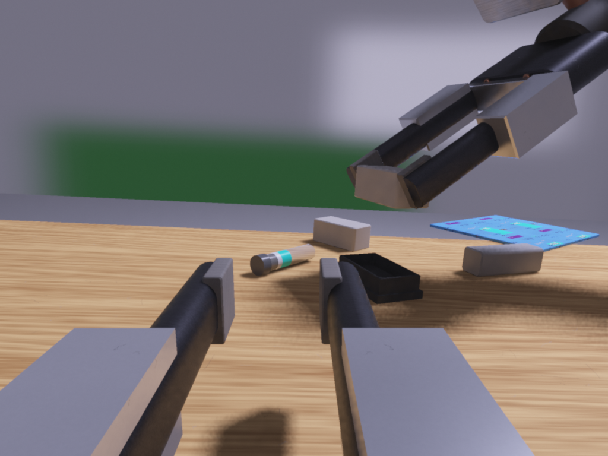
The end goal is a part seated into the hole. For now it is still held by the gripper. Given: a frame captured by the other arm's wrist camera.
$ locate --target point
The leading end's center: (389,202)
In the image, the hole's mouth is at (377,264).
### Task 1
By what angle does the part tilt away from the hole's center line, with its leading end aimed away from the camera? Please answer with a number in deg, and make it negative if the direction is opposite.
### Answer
0
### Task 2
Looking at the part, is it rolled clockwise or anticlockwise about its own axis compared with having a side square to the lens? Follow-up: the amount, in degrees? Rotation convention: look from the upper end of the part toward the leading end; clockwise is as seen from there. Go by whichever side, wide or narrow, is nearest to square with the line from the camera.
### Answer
Anticlockwise, 35°
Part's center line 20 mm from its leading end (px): (392,171)
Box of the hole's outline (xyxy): [341, 253, 417, 277]
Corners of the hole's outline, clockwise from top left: (341,255), (374,253), (417,274), (380,277)
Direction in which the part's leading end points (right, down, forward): [-0.05, 0.98, 0.21]
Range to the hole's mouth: 29.7 cm
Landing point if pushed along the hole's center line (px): (383,264)
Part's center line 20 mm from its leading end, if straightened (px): (392,171)
